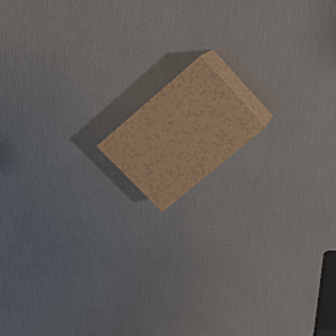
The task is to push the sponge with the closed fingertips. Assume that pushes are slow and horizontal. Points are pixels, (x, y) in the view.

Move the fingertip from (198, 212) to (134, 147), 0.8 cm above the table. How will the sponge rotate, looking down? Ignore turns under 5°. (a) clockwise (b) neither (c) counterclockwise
a
